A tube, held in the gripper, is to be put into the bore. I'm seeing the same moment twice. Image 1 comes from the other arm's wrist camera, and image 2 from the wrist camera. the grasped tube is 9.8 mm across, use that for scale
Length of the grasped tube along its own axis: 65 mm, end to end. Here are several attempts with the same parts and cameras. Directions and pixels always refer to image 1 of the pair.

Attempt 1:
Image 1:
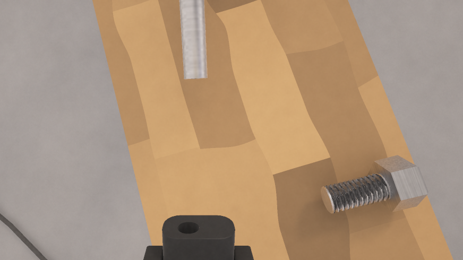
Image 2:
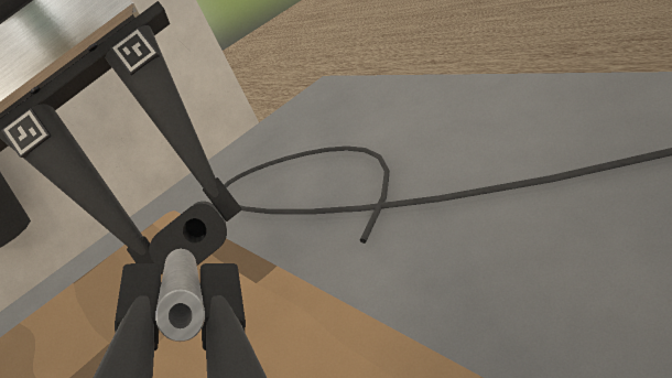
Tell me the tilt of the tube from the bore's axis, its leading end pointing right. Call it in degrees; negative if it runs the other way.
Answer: 3
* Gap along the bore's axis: 68.9 mm

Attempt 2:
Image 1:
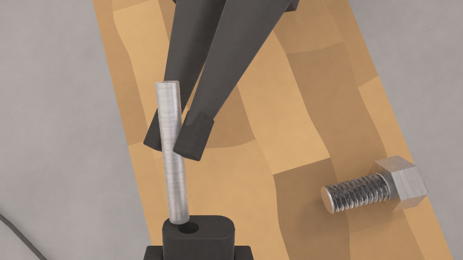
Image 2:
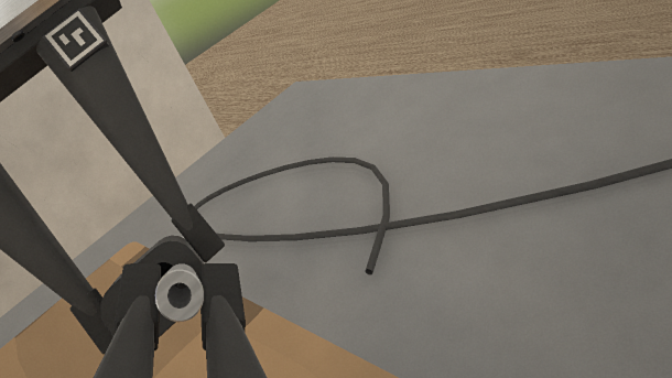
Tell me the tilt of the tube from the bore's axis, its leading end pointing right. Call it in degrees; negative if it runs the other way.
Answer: 3
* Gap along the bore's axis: 2.8 mm

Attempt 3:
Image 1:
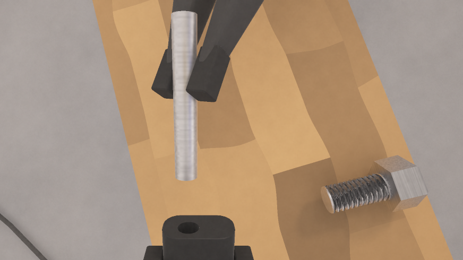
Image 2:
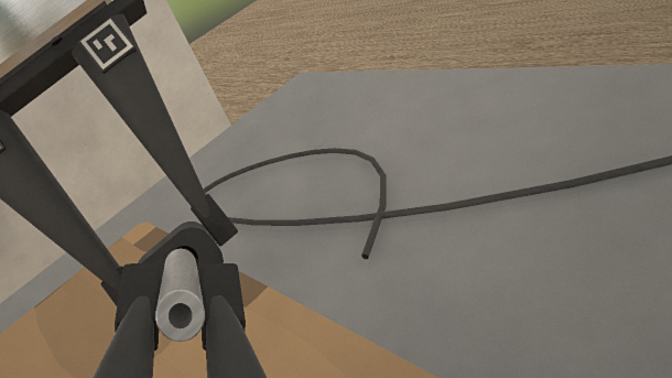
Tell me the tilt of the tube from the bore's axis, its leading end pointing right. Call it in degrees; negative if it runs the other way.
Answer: 0
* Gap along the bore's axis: 27.2 mm

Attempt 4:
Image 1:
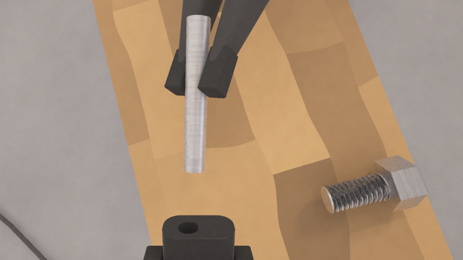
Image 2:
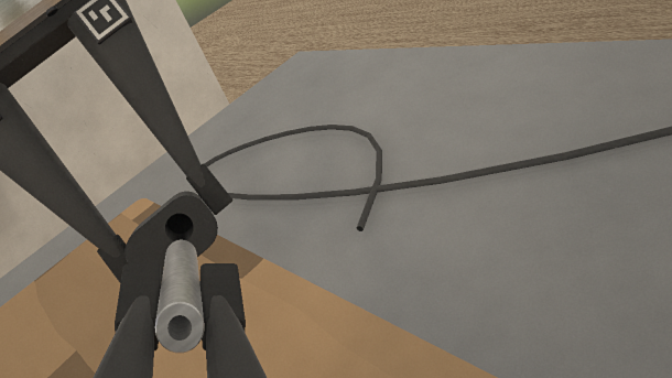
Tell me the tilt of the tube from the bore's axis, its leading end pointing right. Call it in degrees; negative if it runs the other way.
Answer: -2
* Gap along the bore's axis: 27.7 mm

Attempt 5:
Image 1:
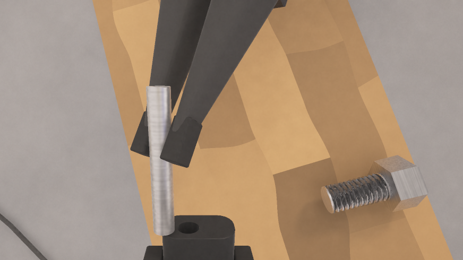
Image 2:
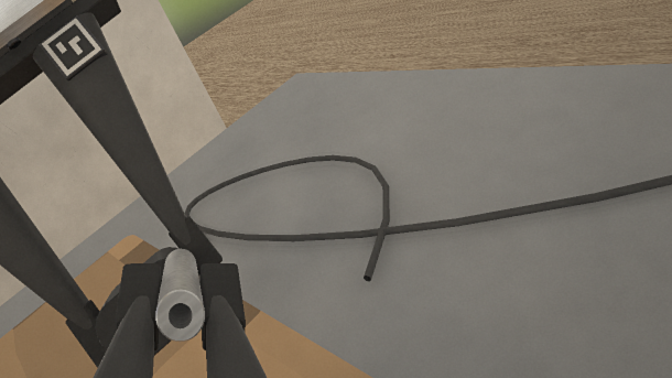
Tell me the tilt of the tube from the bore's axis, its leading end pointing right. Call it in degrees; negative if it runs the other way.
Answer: 0
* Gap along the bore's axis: 0.9 mm
